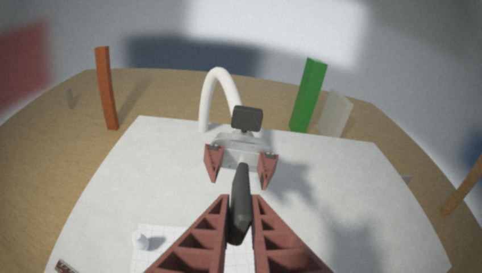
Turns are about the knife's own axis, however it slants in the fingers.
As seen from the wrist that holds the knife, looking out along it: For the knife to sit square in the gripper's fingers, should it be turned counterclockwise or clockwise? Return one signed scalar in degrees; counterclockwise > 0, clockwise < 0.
17
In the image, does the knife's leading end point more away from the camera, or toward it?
away
